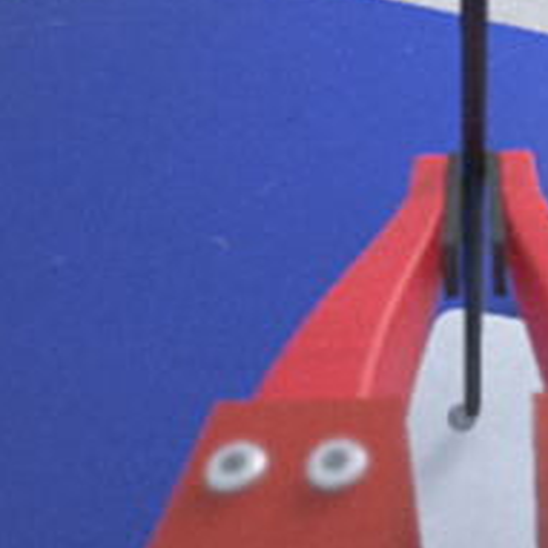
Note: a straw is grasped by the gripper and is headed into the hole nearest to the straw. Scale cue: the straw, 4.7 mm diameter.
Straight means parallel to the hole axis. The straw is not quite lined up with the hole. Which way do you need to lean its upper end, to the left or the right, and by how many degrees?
To the left, 2°
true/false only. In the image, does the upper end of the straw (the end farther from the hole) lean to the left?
false
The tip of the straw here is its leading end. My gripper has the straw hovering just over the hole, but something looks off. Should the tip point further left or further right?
Further right.
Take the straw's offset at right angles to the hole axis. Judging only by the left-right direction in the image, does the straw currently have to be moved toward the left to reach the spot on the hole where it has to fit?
Yes
